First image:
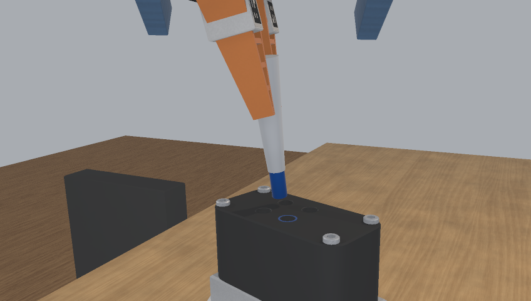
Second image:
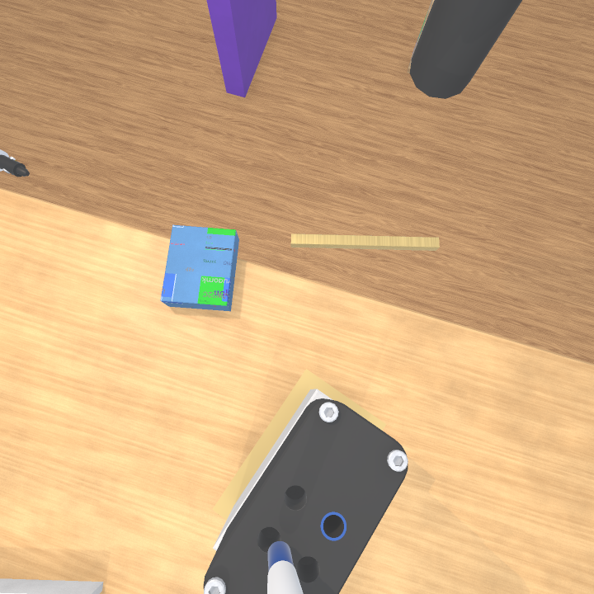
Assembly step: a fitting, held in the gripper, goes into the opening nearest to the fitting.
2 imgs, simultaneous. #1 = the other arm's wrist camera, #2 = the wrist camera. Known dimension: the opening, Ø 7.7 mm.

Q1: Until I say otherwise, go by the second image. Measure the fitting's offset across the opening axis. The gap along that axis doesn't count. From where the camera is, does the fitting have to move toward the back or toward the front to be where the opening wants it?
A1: front
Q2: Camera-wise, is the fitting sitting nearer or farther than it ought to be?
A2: farther
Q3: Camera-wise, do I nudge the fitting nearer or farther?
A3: nearer
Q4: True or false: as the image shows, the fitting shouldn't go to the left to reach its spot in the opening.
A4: False
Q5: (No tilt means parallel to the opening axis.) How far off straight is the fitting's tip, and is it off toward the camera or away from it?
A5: 4°, toward the camera
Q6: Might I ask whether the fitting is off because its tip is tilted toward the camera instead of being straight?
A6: Yes
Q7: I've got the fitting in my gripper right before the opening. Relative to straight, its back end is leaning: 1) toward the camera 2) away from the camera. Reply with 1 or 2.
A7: 2
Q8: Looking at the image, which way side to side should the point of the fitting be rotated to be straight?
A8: Right
